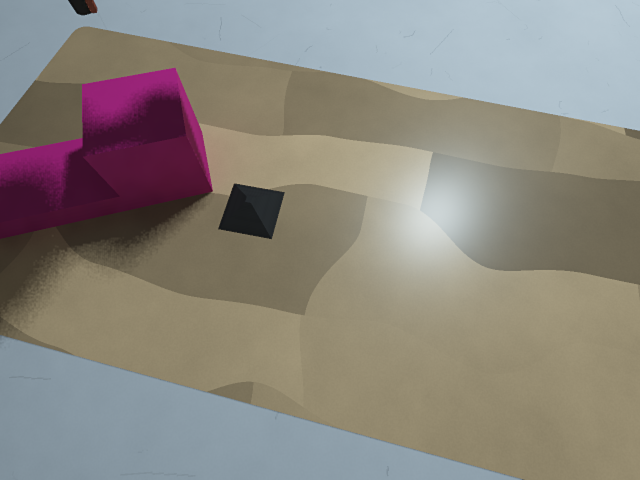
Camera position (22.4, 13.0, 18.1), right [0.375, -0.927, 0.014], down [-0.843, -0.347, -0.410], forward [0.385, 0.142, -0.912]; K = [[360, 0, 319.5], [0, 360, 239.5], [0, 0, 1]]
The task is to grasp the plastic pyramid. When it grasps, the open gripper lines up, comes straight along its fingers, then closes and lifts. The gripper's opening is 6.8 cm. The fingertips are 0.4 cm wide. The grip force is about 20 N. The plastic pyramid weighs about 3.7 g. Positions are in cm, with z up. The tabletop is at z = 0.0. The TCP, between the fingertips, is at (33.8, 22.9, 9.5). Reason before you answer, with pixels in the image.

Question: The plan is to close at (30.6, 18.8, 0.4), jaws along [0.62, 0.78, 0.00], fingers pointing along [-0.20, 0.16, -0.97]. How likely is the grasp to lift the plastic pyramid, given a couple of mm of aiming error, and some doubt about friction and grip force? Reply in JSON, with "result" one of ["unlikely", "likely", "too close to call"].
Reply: Open fingertips: (250, 167) and (304, 261)
Their height above the table: 0.4 cm
Way in: clear.
The fingers overlap it by 0.3 cm from their tips.
They meet a corner or a slope.
That's too steep for friction to hold.
Answer: {"result": "unlikely"}
